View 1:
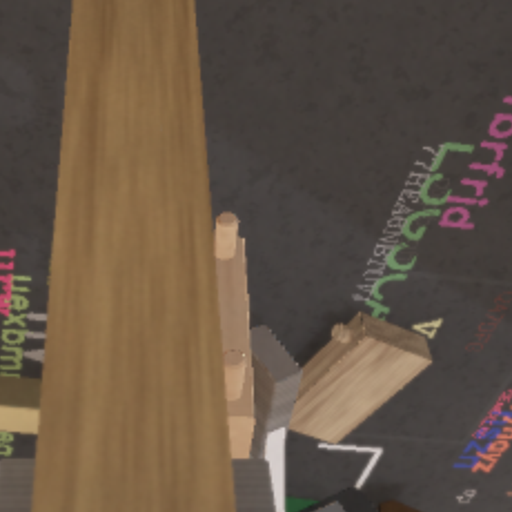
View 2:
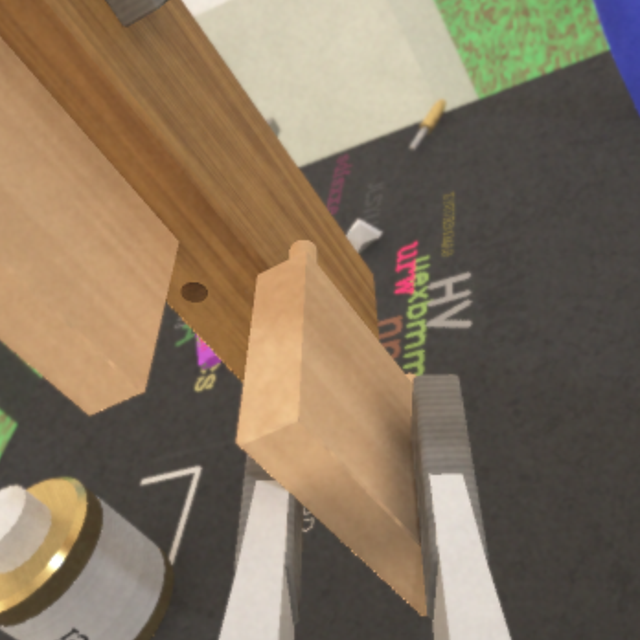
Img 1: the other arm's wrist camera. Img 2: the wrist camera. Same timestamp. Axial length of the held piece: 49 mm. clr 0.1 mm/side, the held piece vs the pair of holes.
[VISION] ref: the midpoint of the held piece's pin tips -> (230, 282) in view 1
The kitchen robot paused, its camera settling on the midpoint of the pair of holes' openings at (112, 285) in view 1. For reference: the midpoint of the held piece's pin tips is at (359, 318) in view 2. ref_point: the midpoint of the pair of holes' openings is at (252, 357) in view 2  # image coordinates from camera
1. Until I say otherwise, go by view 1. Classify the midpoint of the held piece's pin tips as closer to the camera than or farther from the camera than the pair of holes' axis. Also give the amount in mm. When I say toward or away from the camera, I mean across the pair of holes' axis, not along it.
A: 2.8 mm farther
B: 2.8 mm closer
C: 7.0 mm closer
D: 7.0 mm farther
A
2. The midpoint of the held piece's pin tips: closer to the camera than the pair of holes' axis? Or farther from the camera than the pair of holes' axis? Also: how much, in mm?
2.8 mm farther
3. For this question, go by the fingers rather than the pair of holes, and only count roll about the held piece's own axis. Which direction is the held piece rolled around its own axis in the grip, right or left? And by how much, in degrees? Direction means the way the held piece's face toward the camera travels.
29.6° left
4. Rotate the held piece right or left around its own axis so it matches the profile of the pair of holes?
right
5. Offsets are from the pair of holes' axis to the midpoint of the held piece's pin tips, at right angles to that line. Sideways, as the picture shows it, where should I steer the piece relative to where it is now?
Further left
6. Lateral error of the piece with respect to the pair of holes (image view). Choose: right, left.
Right
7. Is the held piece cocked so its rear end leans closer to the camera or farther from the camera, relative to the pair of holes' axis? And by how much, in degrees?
1.3° closer
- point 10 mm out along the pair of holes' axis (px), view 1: (113, 317)
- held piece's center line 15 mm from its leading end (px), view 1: (224, 331)
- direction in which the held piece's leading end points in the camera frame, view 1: [0.01, -0.67, -0.74]
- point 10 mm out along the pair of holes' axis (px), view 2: (249, 393)
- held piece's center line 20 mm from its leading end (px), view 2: (362, 392)
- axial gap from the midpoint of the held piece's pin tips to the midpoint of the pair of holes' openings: 0.7 mm
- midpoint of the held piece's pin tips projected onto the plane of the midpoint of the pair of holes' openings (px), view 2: (359, 316)
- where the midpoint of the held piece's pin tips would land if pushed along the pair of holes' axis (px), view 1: (230, 280)
